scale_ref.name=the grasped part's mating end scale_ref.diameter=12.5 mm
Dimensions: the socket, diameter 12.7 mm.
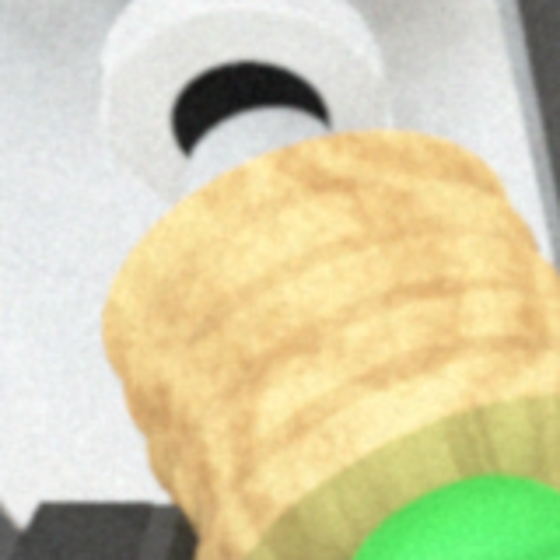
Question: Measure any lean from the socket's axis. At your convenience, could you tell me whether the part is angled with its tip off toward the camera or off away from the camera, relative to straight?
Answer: Toward
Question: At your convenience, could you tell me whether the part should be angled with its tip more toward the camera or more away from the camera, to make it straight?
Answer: Away
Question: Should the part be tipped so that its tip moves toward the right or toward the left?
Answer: Its tip should move toward the right.
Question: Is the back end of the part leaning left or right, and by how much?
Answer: Right, 15°
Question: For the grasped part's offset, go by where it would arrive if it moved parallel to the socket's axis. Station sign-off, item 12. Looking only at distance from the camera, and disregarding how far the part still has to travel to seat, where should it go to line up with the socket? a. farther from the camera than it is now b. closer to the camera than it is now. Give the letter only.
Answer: b
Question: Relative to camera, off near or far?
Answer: Far
